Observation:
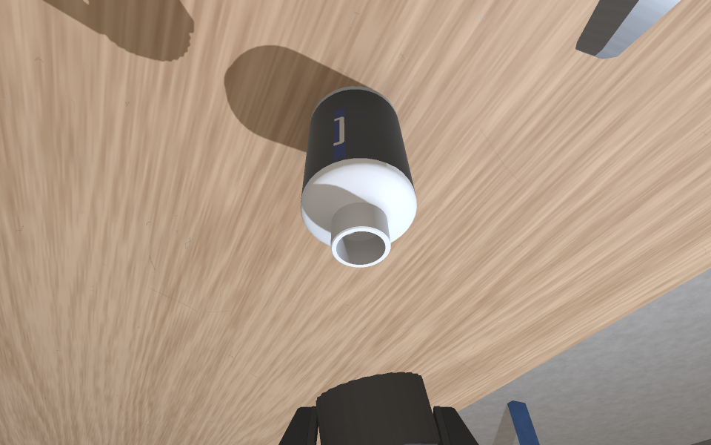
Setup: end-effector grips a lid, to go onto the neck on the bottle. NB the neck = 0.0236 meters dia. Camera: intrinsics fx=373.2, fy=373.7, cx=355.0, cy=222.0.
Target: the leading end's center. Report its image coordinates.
(369,391)
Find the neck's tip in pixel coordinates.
(360,248)
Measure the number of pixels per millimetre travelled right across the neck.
2.6
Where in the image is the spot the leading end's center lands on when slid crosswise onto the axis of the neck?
(369,405)
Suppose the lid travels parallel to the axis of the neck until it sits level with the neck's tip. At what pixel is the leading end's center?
(360,232)
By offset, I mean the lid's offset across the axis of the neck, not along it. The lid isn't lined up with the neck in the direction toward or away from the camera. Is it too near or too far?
Too near
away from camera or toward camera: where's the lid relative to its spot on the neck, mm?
toward camera, 9 mm
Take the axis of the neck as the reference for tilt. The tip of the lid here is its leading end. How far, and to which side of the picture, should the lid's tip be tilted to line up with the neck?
9° to the right
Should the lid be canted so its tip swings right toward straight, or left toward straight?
Right
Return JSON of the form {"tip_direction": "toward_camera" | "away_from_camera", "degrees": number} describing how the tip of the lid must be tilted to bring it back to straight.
{"tip_direction": "away_from_camera", "degrees": 9}
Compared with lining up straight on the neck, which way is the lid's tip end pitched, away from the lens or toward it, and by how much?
Toward the lens, 9°
